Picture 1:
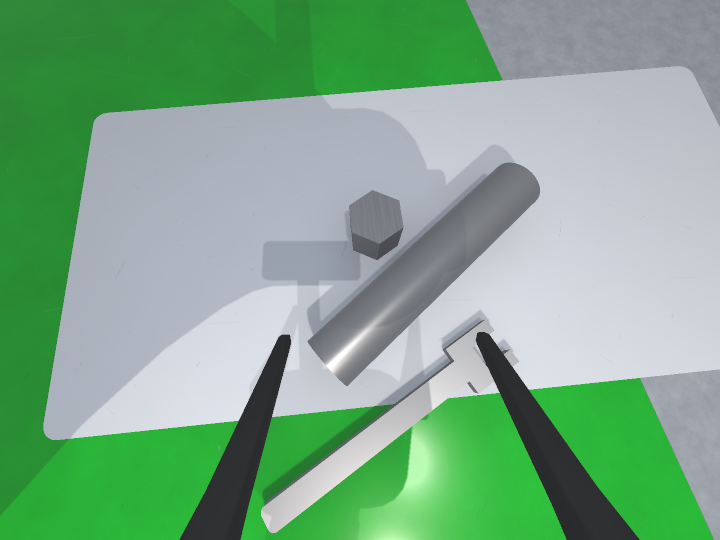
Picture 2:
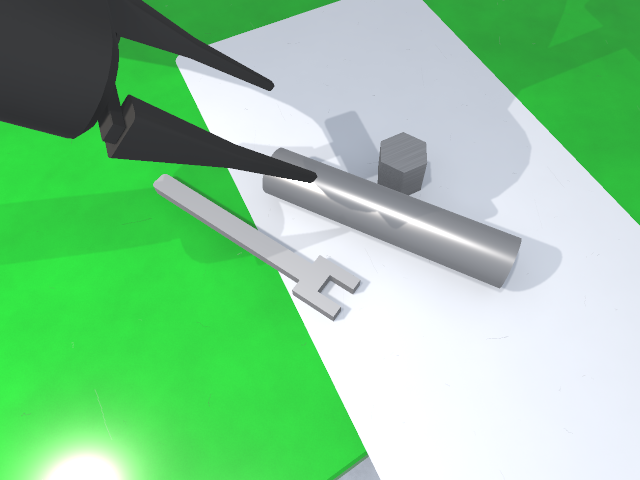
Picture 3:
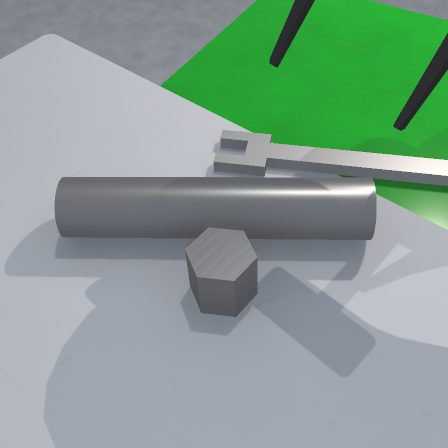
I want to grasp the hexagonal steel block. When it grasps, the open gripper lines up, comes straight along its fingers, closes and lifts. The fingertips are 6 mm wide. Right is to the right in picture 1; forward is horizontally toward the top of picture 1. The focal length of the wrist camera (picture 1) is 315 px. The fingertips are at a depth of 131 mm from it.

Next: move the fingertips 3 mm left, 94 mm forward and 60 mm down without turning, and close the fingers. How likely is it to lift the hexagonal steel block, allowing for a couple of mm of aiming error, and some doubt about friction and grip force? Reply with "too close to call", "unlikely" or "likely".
too close to call

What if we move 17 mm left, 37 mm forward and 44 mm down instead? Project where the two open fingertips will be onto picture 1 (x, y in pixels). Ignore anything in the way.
[281, 279] and [414, 277]

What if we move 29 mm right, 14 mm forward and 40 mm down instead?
[361, 318] and [501, 316]

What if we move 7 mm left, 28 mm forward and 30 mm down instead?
[293, 288] and [438, 287]

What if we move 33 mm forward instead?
[295, 261] and [468, 260]

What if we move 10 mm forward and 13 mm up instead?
[285, 311] and [485, 308]

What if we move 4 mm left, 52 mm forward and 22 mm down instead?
[297, 241] and [443, 240]

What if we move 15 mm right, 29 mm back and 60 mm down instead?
[336, 398] and [471, 397]
